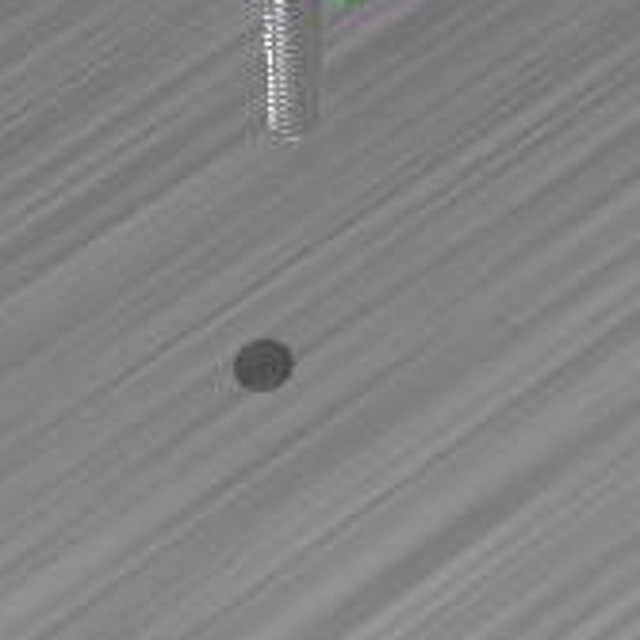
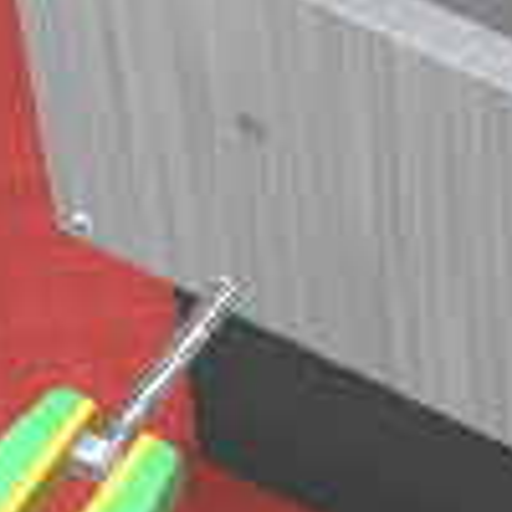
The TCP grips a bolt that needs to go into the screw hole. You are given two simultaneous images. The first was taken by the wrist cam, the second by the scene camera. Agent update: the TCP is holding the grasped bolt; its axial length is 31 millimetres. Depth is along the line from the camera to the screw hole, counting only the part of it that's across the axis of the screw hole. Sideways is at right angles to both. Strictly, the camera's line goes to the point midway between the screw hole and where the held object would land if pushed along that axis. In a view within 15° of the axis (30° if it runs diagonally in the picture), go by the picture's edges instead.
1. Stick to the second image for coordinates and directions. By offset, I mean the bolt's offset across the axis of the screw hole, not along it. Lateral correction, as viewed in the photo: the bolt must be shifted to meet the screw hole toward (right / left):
Left
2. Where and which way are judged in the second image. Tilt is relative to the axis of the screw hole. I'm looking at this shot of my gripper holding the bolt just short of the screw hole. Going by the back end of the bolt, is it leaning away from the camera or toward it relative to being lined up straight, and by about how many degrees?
Away from the camera, 7°
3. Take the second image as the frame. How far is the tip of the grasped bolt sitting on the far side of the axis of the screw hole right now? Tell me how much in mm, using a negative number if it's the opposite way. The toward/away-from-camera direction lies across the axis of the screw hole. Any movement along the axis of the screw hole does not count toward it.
6.7
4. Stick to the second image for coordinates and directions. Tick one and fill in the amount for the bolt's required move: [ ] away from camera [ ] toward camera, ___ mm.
Toward camera, 6.7 mm
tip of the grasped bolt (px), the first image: (294, 122)
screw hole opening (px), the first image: (263, 365)
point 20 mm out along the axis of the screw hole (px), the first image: (224, 229)
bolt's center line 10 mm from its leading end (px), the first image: (294, 38)
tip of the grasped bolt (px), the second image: (230, 286)
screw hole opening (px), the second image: (250, 128)
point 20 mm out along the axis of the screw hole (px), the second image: (167, 237)
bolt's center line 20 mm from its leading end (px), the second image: (141, 403)
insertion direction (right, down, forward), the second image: [0.49, -0.76, 0.43]
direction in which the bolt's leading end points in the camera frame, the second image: [0.54, -0.78, 0.31]
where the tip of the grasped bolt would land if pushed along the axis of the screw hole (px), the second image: (297, 195)
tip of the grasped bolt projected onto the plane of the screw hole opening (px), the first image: (321, 239)
